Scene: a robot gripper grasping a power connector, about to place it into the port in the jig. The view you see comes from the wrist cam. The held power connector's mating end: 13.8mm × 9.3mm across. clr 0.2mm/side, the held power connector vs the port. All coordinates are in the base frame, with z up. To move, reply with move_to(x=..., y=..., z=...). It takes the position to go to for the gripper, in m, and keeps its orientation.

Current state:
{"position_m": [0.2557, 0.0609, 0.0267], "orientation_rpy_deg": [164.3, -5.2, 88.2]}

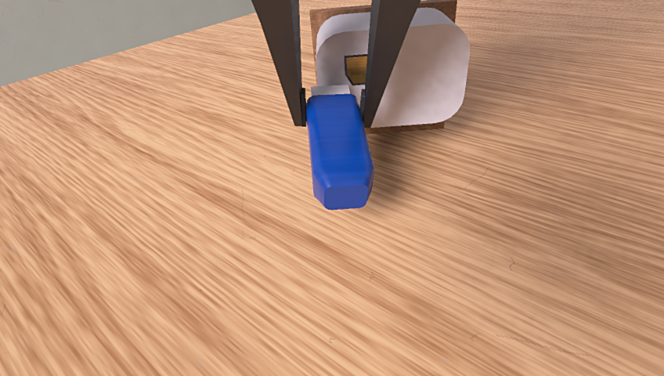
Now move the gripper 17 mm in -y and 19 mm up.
move_to(x=0.2557, y=0.0439, z=0.0457)
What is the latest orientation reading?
[164.3, -5.2, 88.2]
